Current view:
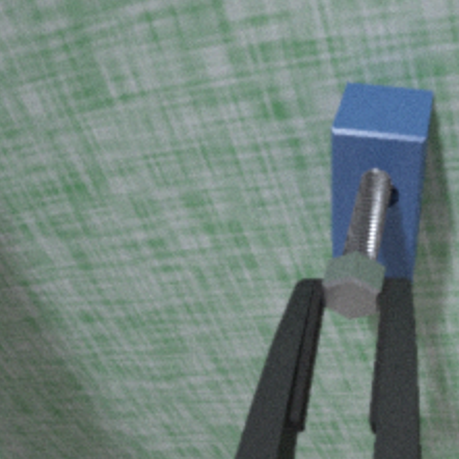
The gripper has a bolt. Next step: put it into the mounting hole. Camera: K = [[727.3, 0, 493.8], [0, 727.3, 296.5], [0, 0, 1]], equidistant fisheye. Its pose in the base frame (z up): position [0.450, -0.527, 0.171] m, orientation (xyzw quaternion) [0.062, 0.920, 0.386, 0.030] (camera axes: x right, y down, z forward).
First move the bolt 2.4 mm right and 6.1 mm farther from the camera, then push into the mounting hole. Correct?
Not yet. Tilt the bolt's back end 3° closer to the camera, pivoting on its tip. Then make that move, and push it straight in.

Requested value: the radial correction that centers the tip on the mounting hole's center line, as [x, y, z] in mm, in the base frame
[0.2, 6.6, 0.0]

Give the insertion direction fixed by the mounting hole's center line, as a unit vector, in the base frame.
[0.00, 0.00, -1.00]

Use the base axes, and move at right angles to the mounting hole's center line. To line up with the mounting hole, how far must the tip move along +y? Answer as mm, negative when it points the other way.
+6.6

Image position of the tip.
x=376, y=180

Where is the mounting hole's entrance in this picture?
x=383, y=195

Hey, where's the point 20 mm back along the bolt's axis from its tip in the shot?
x=364, y=236

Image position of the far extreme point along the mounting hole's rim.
x=380, y=207

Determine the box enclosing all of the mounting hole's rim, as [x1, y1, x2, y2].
[366, 181, 399, 208]

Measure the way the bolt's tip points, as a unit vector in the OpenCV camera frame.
[0.03, -0.75, 0.66]

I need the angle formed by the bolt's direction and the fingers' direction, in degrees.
3

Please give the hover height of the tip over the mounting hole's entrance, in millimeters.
2.5

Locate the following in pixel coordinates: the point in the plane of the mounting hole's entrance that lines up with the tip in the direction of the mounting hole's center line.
x=377, y=174

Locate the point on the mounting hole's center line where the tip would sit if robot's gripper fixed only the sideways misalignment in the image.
x=381, y=201
